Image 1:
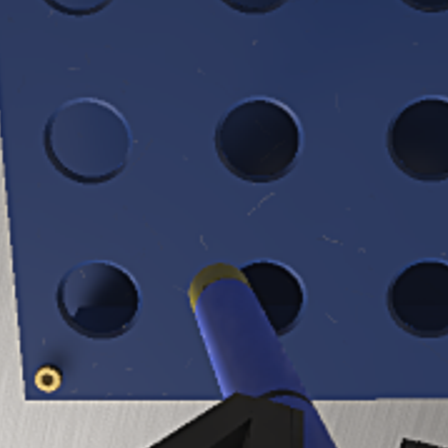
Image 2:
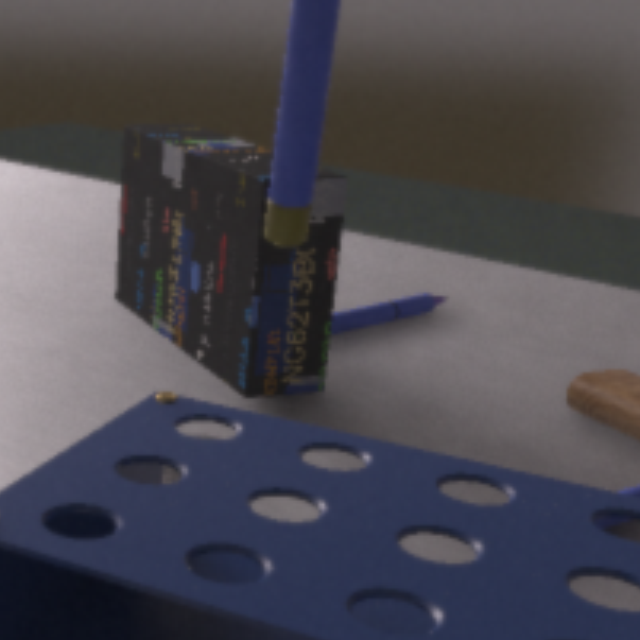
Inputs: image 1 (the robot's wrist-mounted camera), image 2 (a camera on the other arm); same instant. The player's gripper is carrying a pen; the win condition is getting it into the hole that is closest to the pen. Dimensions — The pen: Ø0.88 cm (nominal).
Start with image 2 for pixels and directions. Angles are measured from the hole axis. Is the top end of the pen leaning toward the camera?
Yes
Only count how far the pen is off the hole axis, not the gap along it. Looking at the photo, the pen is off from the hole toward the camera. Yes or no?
No
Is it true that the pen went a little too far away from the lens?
Yes
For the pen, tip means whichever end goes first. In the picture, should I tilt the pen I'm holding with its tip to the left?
No
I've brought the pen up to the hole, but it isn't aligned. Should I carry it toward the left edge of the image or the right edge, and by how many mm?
The right edge, 6 mm
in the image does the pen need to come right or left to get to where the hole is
right
